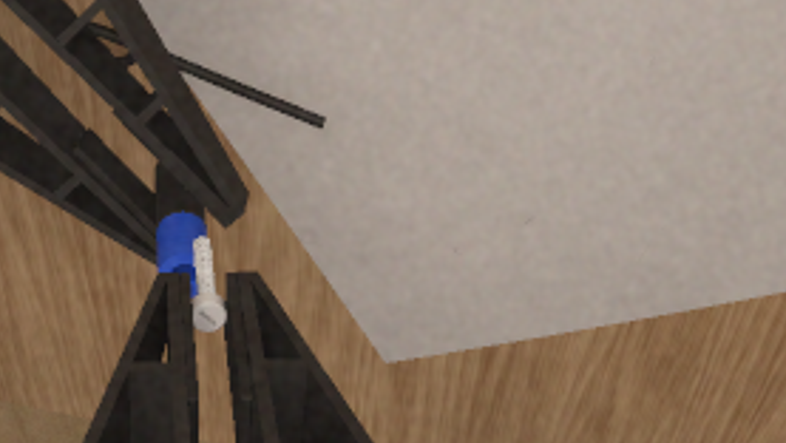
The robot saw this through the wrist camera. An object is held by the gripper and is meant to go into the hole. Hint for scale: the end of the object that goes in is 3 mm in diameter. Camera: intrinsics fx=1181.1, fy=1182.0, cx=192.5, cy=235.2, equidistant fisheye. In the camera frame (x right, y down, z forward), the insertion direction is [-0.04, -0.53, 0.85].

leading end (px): [201, 243]
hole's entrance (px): [184, 276]
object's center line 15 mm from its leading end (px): [206, 293]
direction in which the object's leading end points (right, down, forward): [-0.04, -0.53, 0.85]
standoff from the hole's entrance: 1.5 mm
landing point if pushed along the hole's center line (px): [201, 239]
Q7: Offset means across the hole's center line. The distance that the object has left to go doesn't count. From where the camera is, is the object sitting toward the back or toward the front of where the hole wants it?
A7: front
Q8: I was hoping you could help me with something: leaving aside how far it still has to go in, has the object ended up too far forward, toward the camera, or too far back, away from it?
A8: forward
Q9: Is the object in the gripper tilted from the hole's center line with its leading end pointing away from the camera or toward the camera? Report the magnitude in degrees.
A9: 0°
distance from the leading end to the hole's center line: 8.2 mm
